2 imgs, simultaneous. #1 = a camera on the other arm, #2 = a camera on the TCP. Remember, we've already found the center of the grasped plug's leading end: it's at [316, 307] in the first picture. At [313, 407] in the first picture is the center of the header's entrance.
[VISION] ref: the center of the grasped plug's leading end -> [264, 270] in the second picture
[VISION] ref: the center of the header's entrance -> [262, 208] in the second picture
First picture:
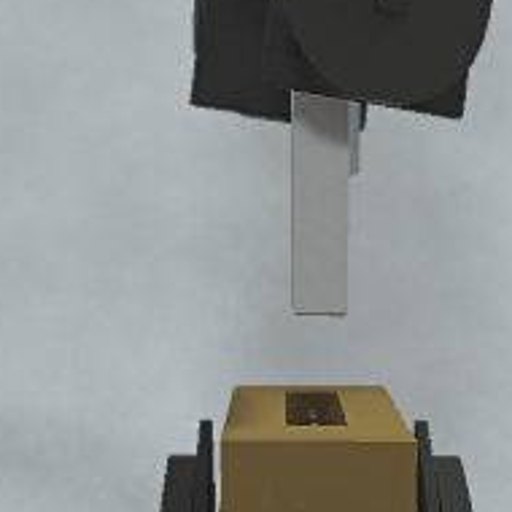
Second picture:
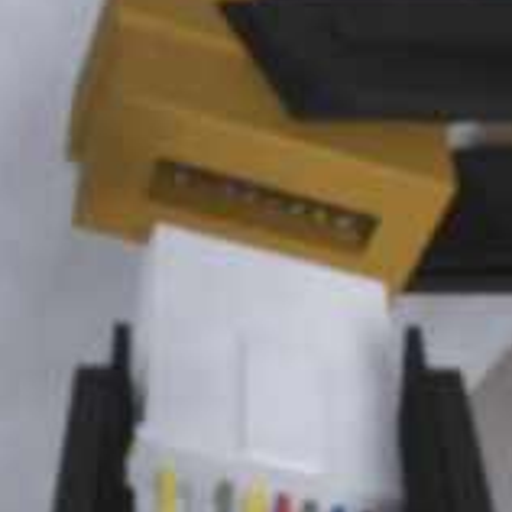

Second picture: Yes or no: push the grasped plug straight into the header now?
Yes. It's lined up and straight, so guide it straight in.
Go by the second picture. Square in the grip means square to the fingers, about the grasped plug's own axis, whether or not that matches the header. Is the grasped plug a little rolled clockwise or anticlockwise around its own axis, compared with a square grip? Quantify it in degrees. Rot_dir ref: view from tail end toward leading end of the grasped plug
Clockwise, 18 deg
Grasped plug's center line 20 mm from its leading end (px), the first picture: [317, 106]
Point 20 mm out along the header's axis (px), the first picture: [315, 207]
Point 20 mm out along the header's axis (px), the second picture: [264, 341]
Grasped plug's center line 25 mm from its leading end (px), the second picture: [267, 459]
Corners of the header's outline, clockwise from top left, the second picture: [158, 156], [381, 217], [360, 258], [141, 199]
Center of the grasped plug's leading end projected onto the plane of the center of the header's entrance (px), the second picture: [262, 206]
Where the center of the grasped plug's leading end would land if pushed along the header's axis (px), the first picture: [315, 407]
